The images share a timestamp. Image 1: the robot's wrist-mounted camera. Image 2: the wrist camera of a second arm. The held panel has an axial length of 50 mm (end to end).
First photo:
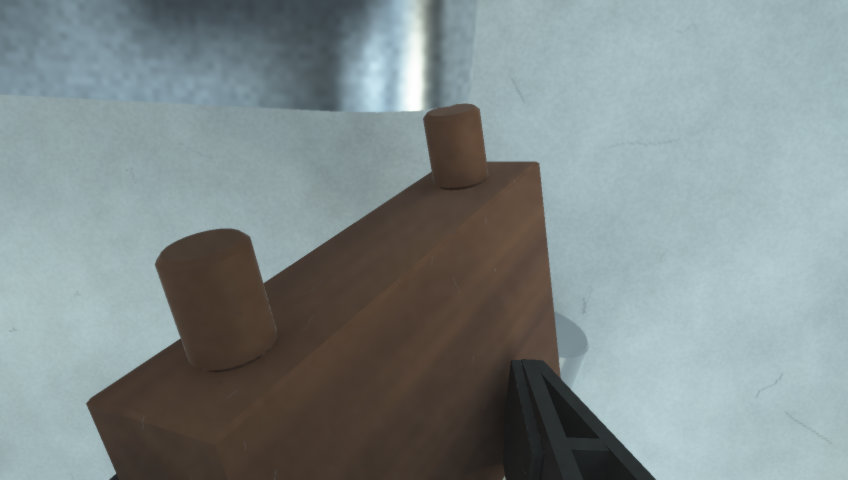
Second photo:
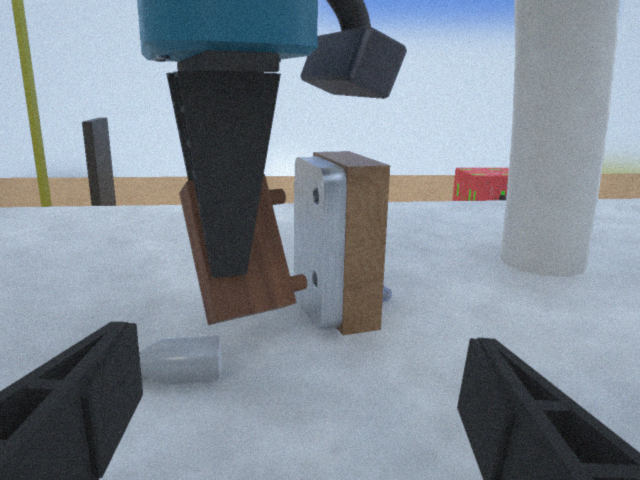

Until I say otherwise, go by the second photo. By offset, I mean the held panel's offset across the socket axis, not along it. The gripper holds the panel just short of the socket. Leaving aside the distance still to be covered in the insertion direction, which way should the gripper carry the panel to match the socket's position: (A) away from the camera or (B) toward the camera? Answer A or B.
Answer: A
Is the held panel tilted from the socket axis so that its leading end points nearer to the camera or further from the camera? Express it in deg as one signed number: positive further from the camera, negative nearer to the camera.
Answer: 11.5
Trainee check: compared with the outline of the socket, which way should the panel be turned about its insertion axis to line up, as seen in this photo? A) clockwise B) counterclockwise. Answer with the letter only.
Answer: A
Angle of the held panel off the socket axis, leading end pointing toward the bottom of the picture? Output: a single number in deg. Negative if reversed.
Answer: -4.1
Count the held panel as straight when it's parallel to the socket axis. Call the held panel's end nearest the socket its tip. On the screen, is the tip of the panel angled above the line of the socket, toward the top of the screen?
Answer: Yes
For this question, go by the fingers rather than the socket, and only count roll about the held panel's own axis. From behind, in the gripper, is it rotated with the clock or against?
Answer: against
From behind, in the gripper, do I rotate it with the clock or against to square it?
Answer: with
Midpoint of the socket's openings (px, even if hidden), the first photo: x=339, y=41
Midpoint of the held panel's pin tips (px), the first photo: x=356, y=160
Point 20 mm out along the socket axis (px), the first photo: x=338, y=217
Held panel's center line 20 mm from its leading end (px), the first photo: x=388, y=316
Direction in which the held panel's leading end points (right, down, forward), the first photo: [-0.16, -0.91, -0.37]
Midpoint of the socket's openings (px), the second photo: x=315, y=238
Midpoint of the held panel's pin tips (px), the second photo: x=293, y=238
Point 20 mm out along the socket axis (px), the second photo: x=278, y=241
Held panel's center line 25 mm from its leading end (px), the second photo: x=248, y=245
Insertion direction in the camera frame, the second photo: [0.95, -0.08, 0.31]
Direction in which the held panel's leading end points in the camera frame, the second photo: [0.86, -0.14, 0.49]
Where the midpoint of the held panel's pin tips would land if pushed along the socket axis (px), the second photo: x=316, y=236
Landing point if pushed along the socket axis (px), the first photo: x=357, y=44
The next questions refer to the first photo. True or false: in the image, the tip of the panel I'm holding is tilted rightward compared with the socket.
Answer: False
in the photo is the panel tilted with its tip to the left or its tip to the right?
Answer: left
